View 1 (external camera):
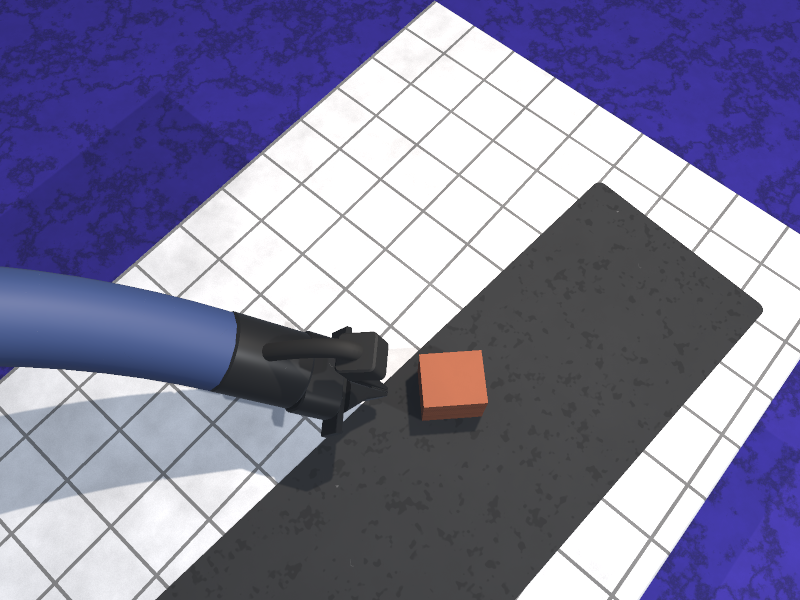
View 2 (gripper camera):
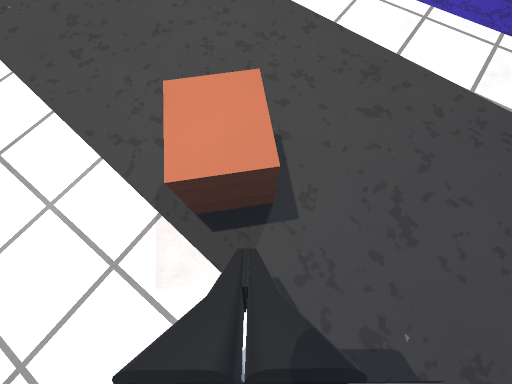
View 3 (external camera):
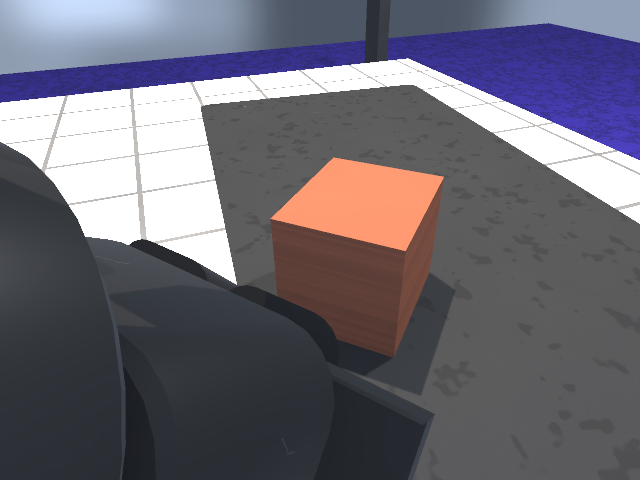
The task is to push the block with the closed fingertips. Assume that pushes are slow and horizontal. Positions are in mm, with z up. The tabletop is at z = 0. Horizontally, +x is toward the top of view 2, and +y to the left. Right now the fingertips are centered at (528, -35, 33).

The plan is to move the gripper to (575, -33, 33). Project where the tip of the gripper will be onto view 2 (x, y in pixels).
(244, 159)

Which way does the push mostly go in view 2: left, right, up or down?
up

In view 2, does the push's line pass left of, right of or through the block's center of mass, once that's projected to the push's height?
Right of it

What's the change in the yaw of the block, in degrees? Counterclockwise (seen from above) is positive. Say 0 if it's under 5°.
11

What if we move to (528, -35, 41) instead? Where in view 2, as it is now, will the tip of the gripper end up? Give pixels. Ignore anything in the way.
(246, 259)

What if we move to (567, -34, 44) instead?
(245, 163)

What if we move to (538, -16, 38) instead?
(200, 235)
